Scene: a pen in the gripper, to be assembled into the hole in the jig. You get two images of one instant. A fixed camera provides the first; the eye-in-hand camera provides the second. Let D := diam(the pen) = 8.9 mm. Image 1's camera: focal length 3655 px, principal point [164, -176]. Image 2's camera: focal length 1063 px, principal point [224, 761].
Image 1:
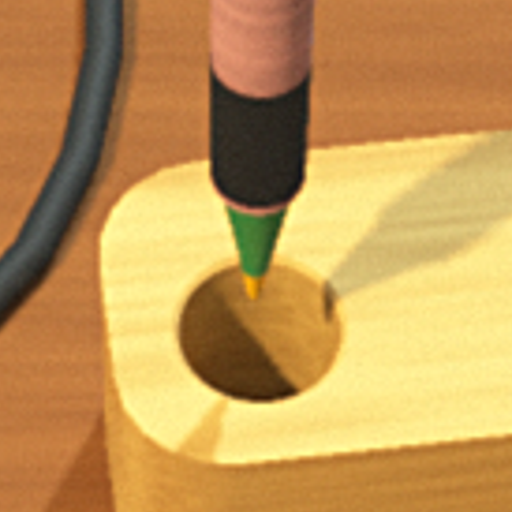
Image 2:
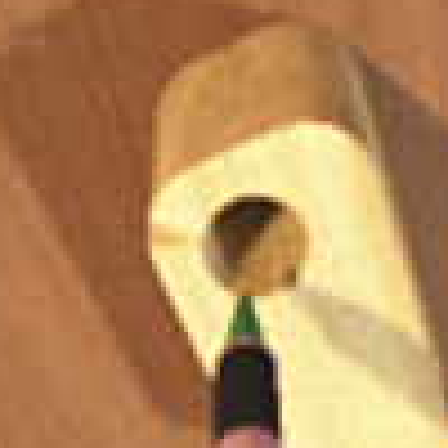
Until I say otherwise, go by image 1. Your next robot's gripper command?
It's lined up and straight, so push it straight in.
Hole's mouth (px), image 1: [259, 328]
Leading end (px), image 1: [254, 295]
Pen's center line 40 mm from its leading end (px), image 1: [261, 51]
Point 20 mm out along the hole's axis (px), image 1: [263, 215]
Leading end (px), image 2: [243, 281]
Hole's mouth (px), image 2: [254, 250]
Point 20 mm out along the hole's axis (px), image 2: [257, 328]
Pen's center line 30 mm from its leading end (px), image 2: [247, 410]
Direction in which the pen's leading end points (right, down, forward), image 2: [-0.01, -0.82, 0.58]
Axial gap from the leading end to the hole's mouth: 8.6 mm
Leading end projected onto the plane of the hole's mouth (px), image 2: [242, 249]
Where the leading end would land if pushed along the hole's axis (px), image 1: [253, 343]
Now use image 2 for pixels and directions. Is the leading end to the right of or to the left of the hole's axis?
Left
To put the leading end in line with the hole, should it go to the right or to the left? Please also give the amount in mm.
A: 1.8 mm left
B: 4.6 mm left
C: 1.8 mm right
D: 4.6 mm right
C
